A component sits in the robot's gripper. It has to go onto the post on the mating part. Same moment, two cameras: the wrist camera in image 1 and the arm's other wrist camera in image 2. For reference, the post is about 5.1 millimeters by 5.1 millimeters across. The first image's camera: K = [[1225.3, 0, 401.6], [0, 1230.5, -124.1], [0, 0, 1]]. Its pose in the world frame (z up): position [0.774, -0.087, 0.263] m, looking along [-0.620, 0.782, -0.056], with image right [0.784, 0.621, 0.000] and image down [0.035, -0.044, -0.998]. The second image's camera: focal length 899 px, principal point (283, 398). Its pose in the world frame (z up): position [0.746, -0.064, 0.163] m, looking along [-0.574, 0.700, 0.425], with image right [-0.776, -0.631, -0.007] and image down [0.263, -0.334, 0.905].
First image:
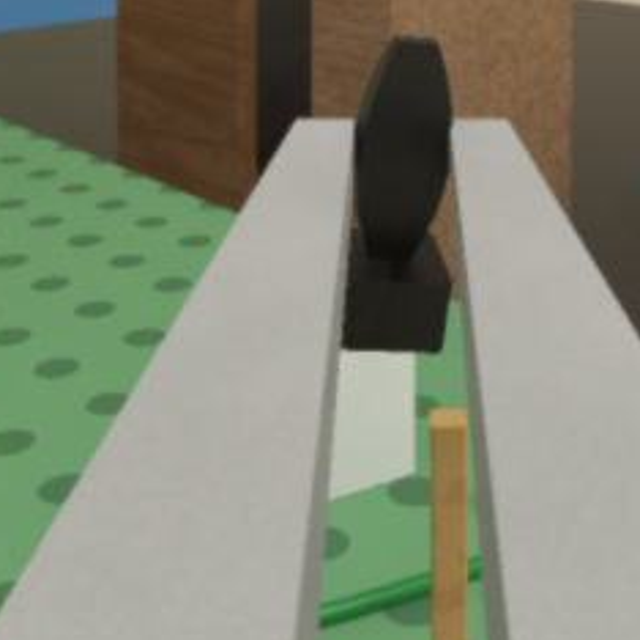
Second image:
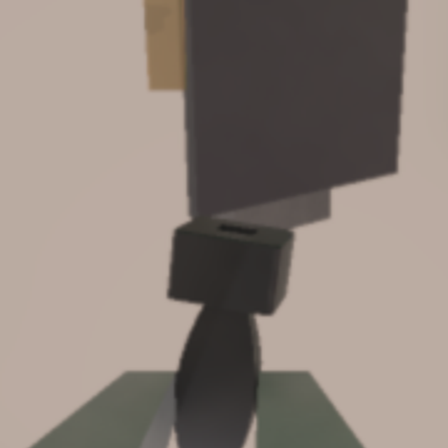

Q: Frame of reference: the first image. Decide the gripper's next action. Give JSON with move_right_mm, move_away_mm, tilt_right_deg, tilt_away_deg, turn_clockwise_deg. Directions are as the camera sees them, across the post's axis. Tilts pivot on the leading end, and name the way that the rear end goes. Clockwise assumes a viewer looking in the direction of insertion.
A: {"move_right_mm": 9.7, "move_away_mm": 9.5, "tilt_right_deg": -8, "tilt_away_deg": 5, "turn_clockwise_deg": 10}
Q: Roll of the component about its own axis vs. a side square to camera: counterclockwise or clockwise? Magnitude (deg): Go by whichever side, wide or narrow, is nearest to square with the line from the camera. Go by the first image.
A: Counterclockwise, 12°
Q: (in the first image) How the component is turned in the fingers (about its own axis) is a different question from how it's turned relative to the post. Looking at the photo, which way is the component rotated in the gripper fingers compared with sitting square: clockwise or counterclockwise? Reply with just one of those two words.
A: counterclockwise
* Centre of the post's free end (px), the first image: (449, 418)
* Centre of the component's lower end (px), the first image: (378, 322)
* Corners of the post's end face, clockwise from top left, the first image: (430, 409), (466, 409), (468, 427), (431, 427)
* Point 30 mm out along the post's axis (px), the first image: (449, 208)
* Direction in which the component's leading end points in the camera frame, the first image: [-0.13, 0.98, 0.14]
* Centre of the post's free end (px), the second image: (168, 88)
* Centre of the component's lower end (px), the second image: (237, 229)
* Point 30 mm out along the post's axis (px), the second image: (177, 292)
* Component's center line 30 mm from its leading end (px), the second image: (213, 426)
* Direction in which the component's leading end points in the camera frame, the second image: [0.14, -0.93, -0.34]
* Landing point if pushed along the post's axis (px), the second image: (235, 97)
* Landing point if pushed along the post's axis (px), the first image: (378, 453)
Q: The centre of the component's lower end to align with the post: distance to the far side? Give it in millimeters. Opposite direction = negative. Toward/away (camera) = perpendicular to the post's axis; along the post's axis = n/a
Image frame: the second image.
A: 10.1
